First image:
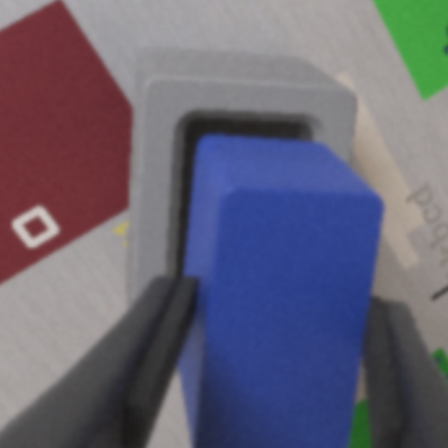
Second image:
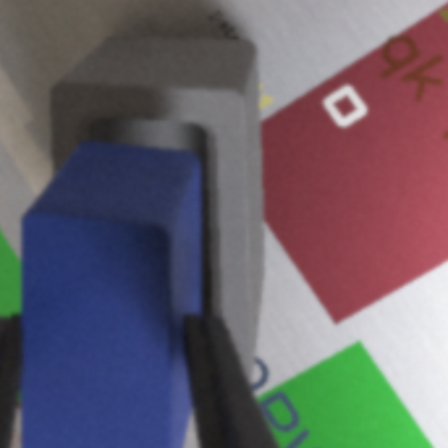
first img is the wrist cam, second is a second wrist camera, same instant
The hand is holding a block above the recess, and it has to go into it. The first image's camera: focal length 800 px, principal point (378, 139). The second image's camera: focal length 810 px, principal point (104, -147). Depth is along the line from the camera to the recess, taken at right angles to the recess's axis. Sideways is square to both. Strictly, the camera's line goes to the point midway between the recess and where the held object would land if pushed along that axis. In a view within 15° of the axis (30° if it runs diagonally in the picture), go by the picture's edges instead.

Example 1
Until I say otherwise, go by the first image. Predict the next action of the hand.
It's lined up and straight, so guide it straight in.
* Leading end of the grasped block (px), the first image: (253, 253)
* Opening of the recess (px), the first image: (244, 233)
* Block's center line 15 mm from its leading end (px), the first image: (269, 288)
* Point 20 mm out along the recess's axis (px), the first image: (263, 275)
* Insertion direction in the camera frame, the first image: [-0.31, -0.23, 0.92]
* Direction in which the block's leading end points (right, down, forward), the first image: [-0.31, -0.23, 0.92]
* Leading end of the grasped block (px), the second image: (137, 258)
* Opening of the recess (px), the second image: (147, 232)
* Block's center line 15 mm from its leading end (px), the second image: (117, 303)
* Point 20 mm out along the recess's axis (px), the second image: (124, 286)
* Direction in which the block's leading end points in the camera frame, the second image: [0.25, 0.00, 0.97]
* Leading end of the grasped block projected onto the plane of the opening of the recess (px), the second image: (148, 232)
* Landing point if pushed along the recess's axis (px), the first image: (244, 233)

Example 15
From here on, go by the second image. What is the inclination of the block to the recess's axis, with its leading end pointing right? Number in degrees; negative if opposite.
0.0
